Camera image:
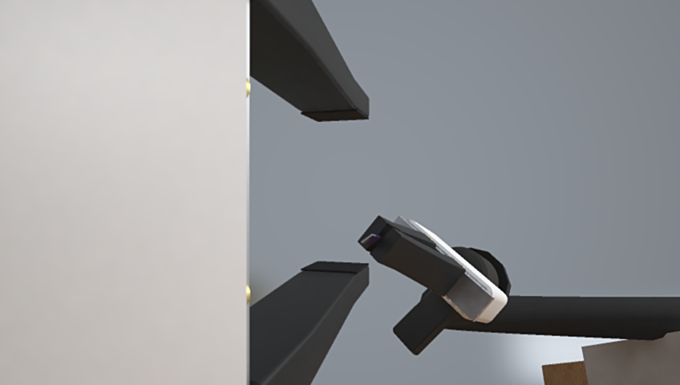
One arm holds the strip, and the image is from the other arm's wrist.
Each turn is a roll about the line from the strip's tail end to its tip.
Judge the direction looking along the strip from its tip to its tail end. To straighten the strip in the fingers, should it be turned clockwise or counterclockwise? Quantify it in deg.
Counterclockwise, 18°
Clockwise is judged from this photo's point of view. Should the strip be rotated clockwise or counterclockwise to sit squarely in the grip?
Counterclockwise
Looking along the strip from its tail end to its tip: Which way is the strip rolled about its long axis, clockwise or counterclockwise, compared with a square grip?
Counterclockwise
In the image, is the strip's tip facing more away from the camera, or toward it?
Toward
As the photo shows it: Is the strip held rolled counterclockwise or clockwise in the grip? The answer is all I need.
Clockwise
